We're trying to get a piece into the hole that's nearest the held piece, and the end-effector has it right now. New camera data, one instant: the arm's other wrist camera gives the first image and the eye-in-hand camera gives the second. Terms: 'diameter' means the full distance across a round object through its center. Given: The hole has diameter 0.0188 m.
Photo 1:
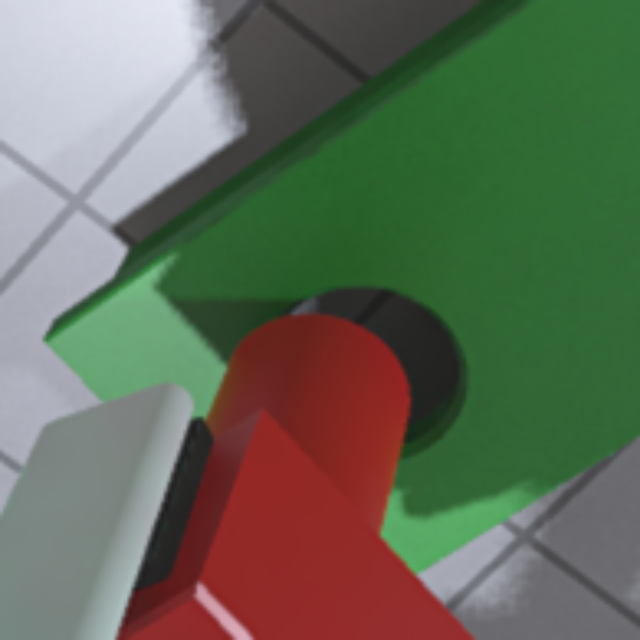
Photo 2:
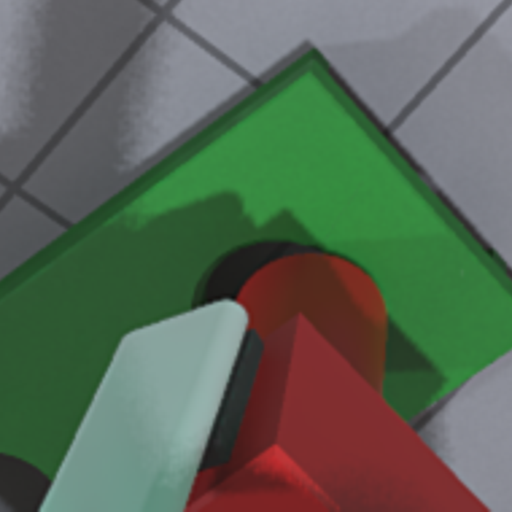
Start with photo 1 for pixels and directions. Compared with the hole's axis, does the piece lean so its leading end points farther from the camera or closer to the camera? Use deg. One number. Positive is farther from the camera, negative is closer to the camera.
-1

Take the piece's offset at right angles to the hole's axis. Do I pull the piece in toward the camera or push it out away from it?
Pull it in toward the camera, 1.5 mm.

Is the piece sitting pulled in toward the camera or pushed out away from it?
Pushed out away from the camera, 1.5 mm.

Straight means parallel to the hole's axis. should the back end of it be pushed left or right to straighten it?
right

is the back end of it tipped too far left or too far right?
left
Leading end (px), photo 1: (317, 394)
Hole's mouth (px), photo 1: (363, 375)
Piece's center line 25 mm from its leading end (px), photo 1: (255, 586)
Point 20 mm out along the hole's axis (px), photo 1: (331, 516)
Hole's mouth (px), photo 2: (278, 314)
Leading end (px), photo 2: (310, 321)
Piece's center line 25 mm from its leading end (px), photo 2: (285, 470)
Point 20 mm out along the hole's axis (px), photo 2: (248, 428)
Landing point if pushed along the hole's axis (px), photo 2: (313, 309)
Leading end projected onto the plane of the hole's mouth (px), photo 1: (320, 379)

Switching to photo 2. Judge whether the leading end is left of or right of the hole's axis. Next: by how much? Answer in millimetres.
Right, 3.9 mm
